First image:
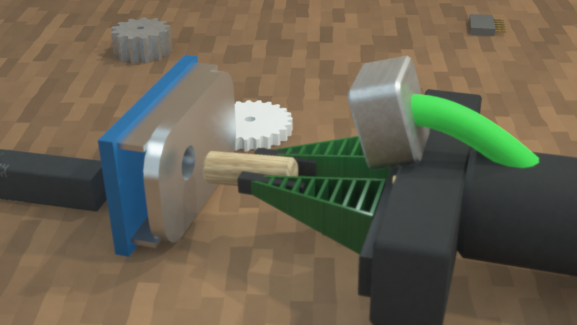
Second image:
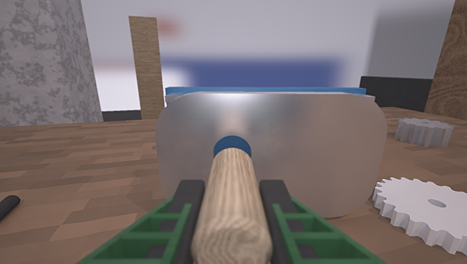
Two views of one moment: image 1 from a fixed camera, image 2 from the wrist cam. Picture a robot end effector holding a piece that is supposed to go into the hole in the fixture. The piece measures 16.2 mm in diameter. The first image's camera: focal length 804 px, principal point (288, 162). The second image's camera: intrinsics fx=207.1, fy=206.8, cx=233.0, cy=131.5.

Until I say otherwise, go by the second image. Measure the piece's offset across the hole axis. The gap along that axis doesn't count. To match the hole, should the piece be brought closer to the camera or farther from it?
Closer

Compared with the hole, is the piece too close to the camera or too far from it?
Too far

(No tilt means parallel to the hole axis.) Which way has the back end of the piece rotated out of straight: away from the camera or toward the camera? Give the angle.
Toward the camera, 3.8°
